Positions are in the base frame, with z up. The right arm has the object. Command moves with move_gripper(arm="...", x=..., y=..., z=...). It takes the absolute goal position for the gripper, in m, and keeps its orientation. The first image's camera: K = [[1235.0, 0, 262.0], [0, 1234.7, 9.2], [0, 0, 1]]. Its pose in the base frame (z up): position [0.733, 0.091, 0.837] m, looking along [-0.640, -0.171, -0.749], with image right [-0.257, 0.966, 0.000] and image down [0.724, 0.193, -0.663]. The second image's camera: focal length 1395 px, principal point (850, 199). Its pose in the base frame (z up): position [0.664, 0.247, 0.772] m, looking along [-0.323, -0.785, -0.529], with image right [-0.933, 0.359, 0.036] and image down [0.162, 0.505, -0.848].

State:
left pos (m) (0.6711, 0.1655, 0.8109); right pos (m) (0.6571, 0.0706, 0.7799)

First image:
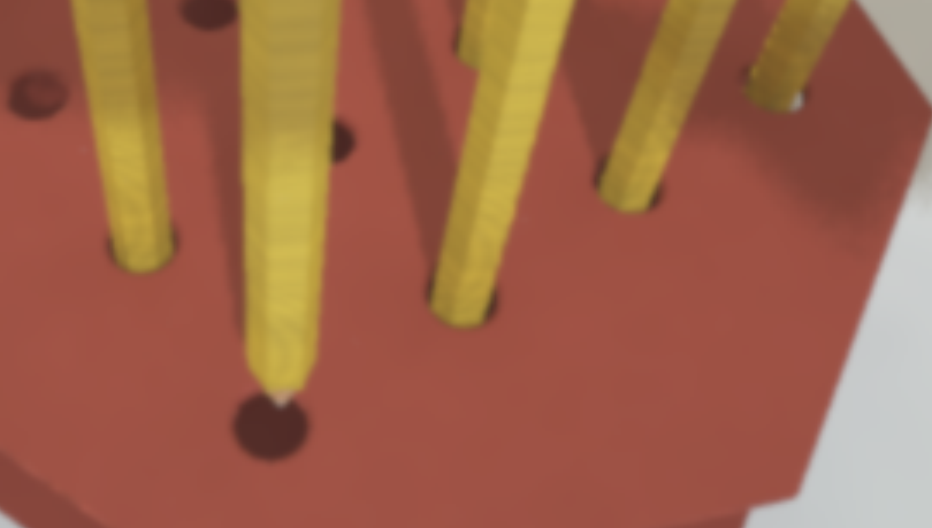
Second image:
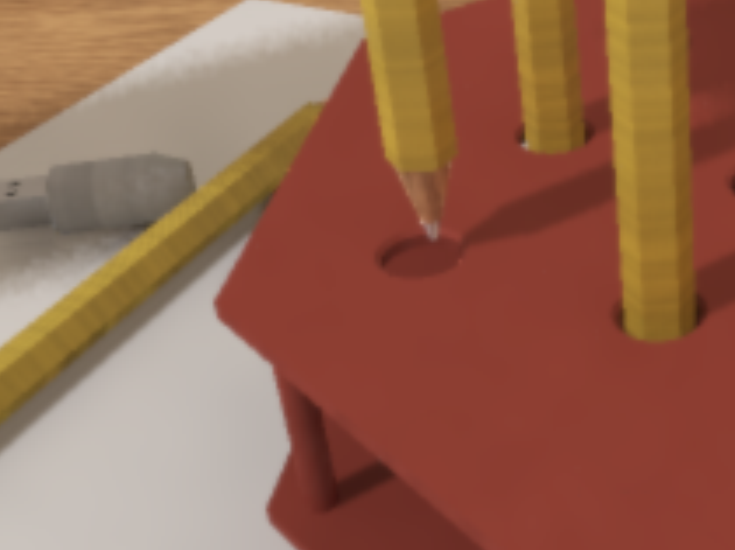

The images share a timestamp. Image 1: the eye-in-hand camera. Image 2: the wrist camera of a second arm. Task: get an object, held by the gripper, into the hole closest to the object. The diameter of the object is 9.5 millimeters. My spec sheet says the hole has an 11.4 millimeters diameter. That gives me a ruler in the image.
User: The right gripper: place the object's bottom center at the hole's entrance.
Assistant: move_gripper(arm="right", x=0.6590, y=0.0696, z=0.7773)
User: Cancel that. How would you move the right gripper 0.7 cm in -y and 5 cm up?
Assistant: move_gripper(arm="right", x=0.6571, y=0.0636, z=0.8299)
